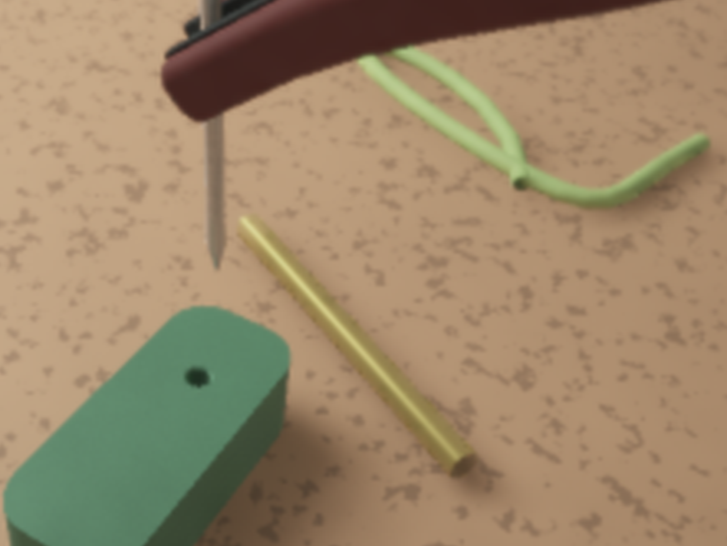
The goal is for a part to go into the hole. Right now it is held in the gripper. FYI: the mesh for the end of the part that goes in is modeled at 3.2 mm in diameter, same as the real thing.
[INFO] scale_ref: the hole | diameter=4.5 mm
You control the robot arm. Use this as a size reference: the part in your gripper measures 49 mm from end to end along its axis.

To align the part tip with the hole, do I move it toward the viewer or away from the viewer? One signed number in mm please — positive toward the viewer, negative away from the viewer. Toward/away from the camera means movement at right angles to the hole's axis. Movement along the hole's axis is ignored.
-0.9
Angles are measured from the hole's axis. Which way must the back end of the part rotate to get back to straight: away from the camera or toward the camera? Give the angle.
Toward the camera, 10.9°
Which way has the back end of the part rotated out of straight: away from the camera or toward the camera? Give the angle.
Away from the camera, 10.9°
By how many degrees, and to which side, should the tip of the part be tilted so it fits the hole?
3.3° to the left
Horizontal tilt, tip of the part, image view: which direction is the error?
Right
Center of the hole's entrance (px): (198, 376)
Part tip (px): (217, 271)
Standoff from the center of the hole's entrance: 25.5 mm
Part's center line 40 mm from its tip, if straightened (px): (227, 43)
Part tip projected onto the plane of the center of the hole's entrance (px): (212, 380)
